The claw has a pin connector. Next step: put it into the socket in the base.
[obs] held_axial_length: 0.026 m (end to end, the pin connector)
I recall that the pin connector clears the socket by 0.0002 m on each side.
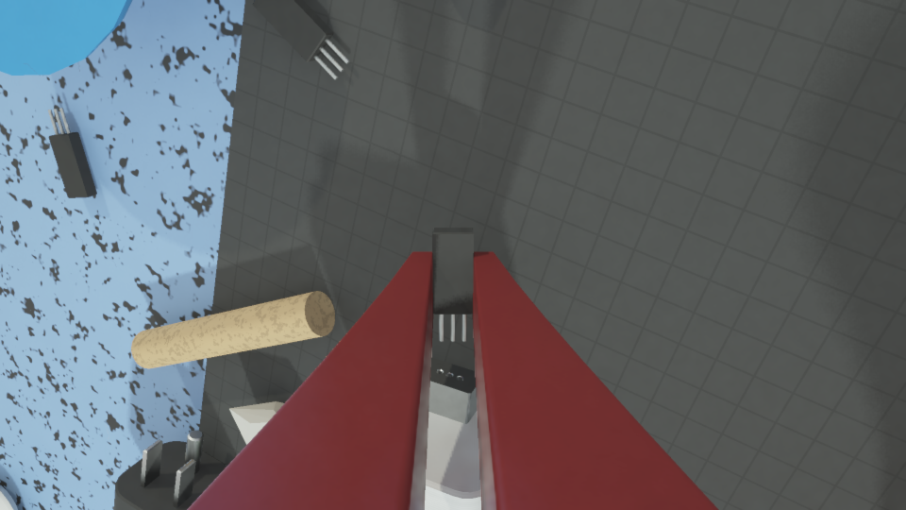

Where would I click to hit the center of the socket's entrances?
(449, 374)

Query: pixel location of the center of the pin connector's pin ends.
(453, 340)

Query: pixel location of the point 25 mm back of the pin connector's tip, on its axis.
(453, 235)

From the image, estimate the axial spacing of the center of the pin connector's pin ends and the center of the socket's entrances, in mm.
9 mm

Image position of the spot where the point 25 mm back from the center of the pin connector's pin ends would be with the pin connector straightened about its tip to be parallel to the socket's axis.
(463, 237)

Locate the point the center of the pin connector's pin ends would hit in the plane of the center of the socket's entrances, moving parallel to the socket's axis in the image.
(449, 375)

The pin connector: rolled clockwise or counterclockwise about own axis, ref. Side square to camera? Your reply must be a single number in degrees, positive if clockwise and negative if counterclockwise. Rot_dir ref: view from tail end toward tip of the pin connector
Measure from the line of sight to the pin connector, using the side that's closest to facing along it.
0.0

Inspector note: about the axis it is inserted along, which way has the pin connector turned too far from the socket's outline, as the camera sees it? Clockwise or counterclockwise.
counterclockwise

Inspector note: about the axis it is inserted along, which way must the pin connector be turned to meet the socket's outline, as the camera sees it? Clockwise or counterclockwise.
clockwise

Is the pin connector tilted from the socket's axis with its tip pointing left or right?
right

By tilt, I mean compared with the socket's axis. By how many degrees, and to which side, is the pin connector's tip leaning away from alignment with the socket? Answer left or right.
5.2 degrees, right

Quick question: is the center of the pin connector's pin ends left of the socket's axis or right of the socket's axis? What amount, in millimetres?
0 mm
